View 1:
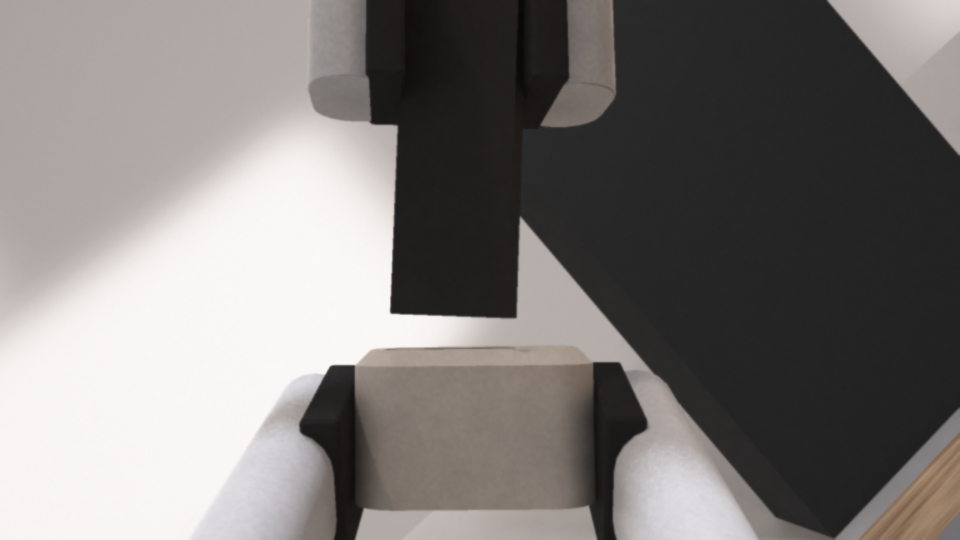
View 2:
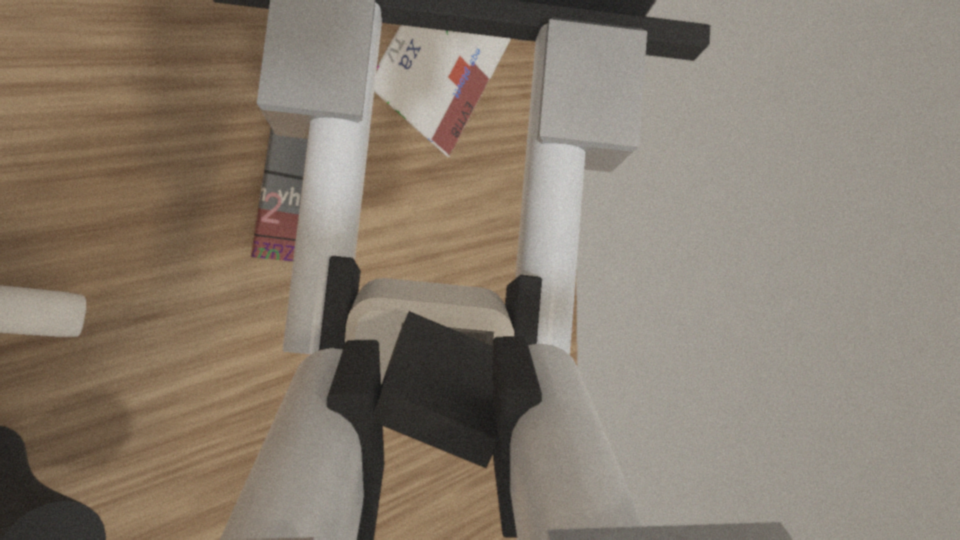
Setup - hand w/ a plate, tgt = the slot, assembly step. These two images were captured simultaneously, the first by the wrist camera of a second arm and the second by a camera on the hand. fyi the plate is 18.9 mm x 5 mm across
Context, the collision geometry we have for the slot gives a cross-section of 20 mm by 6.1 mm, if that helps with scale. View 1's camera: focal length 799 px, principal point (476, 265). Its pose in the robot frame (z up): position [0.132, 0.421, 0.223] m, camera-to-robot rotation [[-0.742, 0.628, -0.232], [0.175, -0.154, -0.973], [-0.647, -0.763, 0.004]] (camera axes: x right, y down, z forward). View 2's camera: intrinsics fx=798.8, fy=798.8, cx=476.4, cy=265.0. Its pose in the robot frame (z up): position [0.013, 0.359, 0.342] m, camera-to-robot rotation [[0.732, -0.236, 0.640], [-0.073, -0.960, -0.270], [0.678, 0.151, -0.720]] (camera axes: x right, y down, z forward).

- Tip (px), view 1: (452, 316)
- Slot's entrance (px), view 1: (451, 348)
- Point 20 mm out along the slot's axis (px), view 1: (450, 220)
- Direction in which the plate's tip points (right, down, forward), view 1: [-0.04, 1.00, -0.07]
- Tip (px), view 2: (446, 338)
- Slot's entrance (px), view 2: (446, 340)
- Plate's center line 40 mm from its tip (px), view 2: (437, 406)
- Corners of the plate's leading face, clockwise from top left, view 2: (408, 310), (492, 345), (482, 366), (399, 331)
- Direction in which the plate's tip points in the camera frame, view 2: [0.00, -0.18, 0.98]
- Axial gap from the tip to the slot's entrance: 4.9 mm
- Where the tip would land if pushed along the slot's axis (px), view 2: (445, 332)
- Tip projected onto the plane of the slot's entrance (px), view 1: (453, 348)
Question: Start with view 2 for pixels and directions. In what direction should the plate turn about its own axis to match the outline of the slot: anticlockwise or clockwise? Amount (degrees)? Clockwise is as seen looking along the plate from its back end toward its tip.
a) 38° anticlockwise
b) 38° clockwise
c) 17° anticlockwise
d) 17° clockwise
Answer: c
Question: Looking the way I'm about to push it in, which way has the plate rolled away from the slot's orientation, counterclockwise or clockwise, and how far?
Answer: Clockwise, 17°.
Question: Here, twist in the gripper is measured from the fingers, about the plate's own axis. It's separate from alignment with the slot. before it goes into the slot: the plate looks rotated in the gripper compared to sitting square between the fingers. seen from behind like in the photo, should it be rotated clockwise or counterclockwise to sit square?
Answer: counterclockwise
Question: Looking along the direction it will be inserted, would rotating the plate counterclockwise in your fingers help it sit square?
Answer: Yes
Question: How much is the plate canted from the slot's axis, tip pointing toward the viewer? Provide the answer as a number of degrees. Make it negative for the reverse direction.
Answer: -1
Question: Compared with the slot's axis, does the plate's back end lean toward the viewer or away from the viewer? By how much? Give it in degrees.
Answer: Toward, 1°
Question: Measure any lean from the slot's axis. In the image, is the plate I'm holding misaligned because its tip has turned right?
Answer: Yes
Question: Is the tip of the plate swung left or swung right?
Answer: It's swung right.
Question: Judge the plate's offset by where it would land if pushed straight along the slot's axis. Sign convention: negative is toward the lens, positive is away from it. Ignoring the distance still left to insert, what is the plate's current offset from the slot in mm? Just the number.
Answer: -1.9
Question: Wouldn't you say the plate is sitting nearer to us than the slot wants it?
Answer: Yes
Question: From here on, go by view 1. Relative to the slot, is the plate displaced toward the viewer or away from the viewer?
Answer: Toward the viewer
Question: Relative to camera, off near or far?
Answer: Near
